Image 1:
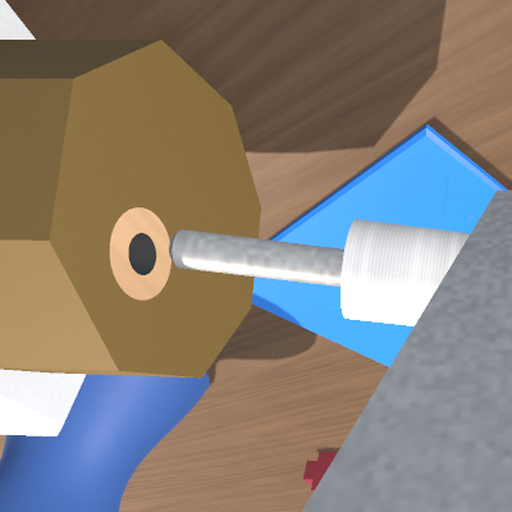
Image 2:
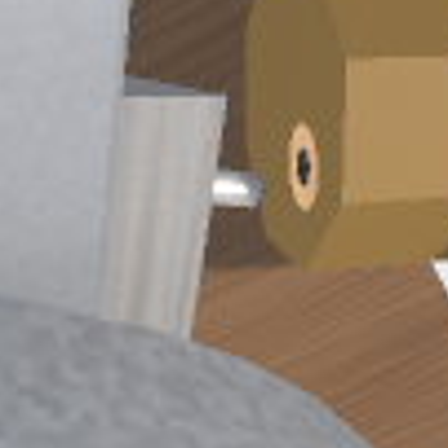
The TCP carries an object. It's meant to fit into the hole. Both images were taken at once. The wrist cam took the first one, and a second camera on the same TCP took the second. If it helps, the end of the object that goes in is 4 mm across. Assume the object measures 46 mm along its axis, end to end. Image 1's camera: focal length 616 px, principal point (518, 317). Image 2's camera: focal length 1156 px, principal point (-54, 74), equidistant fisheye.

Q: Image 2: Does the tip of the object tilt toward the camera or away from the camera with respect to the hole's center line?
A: Away

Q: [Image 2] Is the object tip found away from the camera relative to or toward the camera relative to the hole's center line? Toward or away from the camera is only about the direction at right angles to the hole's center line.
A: Away

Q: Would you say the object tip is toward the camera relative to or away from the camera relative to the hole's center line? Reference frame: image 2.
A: Away

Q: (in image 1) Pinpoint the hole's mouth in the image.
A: (142, 254)

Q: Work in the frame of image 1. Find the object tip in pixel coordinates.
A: (175, 248)

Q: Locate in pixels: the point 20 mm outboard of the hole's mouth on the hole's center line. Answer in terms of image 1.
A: (323, 258)

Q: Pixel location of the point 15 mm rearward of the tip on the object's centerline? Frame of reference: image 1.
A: (323, 265)

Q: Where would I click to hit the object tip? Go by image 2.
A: (258, 190)

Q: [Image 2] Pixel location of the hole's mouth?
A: (303, 166)

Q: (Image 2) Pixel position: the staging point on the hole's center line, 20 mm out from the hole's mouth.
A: (132, 174)

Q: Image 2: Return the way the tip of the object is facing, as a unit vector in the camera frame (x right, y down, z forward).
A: [0.99, 0.12, 0.11]

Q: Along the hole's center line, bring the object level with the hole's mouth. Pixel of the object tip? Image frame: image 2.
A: (302, 188)

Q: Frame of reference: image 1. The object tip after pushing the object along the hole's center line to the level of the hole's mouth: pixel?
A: (126, 246)
